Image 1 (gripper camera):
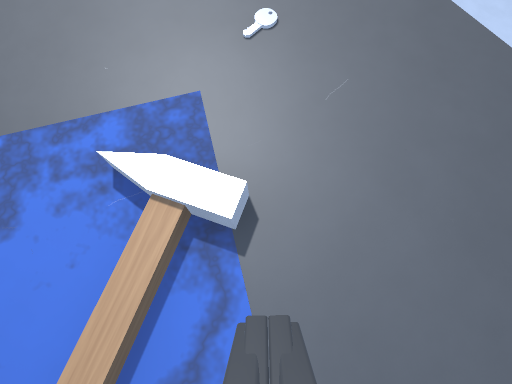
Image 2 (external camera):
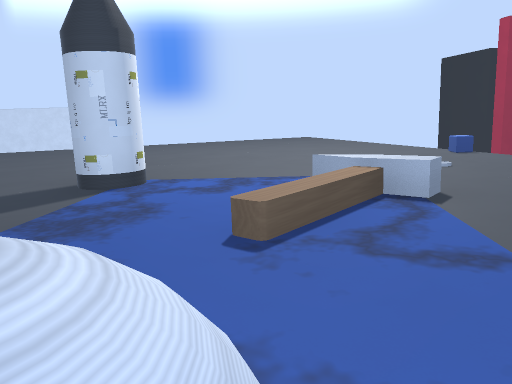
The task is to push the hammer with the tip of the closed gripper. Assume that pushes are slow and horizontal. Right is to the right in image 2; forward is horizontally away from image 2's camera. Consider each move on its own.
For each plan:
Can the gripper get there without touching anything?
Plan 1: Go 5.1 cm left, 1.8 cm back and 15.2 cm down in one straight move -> No
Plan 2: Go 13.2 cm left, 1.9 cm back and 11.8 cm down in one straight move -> No
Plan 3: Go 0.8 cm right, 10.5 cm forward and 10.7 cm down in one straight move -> No
